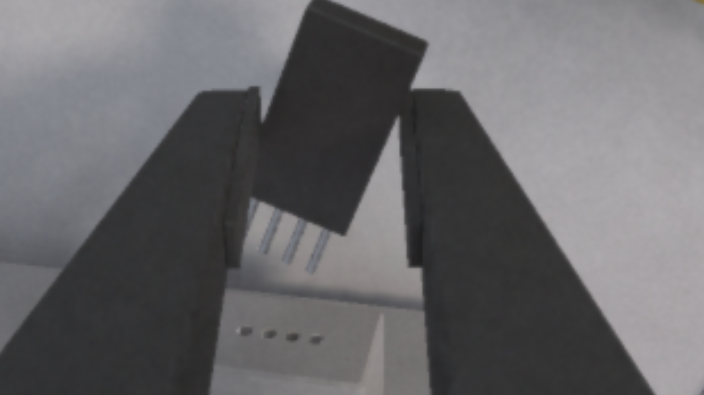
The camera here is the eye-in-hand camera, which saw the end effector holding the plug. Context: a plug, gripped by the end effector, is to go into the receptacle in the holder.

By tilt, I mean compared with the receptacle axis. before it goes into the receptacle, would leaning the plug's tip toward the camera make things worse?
no
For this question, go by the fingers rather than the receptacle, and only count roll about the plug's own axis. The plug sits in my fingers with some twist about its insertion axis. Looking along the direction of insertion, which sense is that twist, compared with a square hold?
Clockwise
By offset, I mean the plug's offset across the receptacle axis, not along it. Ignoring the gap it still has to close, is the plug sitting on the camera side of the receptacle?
Yes
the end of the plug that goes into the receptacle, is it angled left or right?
left
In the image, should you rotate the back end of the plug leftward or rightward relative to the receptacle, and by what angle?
Leftward, 20°
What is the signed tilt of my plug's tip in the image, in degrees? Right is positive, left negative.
-20°
